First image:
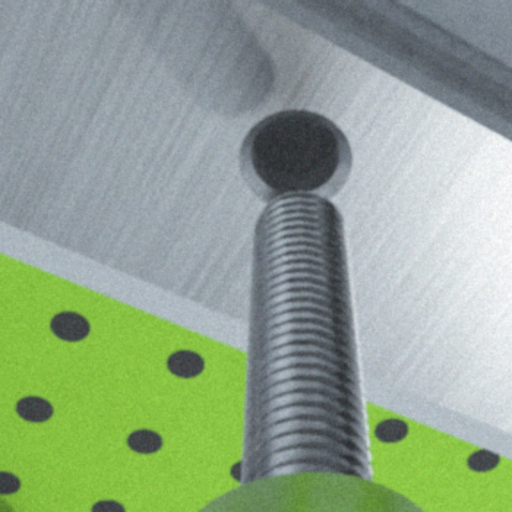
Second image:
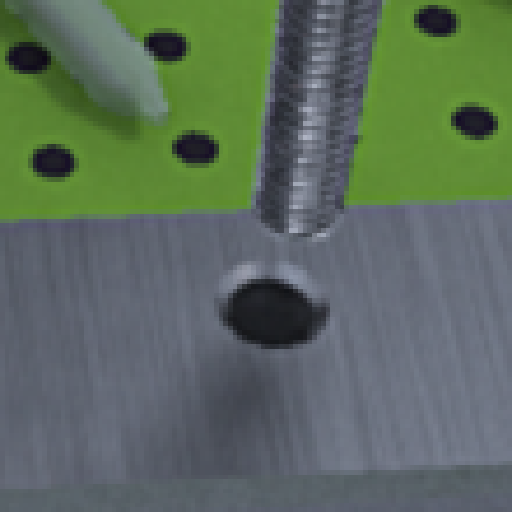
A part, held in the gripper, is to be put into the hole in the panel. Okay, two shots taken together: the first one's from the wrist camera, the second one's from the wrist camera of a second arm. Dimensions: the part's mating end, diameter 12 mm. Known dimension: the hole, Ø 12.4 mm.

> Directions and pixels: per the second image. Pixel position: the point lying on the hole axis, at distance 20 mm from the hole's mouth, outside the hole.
[299, 199]

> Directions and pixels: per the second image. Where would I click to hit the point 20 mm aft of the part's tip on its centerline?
[316, 88]

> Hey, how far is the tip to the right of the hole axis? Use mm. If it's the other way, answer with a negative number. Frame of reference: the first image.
+0.1

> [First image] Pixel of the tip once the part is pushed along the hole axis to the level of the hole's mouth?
[296, 160]

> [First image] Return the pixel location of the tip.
[301, 231]

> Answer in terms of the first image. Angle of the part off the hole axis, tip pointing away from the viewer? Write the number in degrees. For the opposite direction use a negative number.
+4

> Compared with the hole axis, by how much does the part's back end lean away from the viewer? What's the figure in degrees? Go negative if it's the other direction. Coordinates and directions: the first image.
-4

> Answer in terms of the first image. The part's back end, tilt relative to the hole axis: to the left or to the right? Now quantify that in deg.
1° left

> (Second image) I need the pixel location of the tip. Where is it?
[296, 211]

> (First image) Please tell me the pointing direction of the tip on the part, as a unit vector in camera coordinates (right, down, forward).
[-0.06, -0.59, 0.81]

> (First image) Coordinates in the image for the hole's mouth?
[295, 161]

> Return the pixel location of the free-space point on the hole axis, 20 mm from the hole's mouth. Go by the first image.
[300, 242]

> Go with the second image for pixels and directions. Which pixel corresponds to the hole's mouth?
[272, 304]

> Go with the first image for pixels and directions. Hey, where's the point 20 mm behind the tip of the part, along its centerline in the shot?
[303, 321]

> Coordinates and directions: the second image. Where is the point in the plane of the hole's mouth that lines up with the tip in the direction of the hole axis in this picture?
[272, 303]

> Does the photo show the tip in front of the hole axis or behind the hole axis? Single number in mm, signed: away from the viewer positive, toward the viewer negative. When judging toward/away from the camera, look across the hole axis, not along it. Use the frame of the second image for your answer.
+0.1
